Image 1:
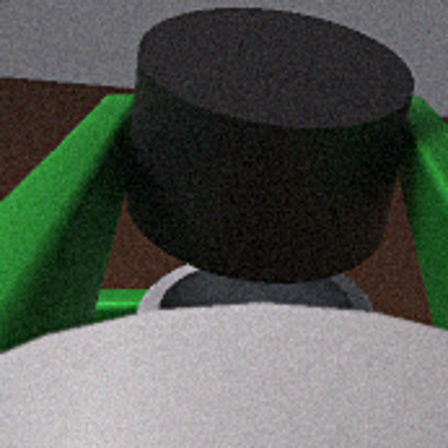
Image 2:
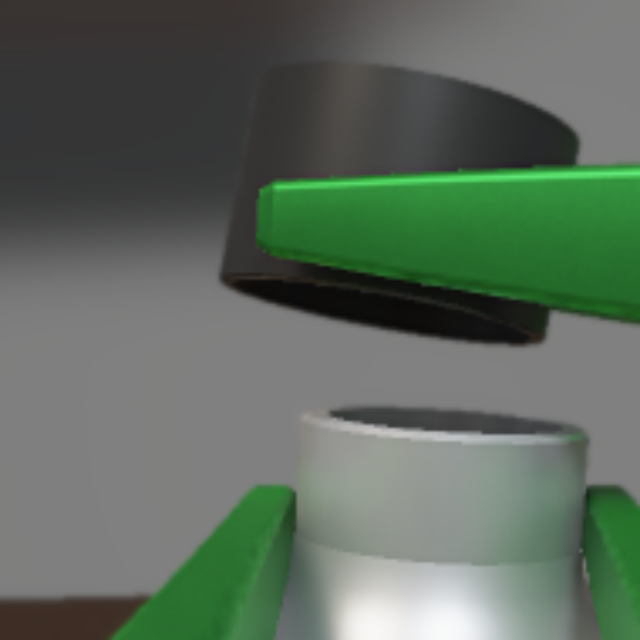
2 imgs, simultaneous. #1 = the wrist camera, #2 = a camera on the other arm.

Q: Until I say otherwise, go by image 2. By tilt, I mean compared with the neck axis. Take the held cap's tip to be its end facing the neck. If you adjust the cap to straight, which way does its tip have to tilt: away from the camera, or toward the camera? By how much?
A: Away from the camera, 7 degrees
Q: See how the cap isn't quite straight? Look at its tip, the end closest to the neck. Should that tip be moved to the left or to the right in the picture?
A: Right
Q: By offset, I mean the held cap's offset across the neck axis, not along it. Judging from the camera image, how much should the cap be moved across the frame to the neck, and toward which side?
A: 8.8 mm toward the right
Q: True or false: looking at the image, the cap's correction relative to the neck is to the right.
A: True
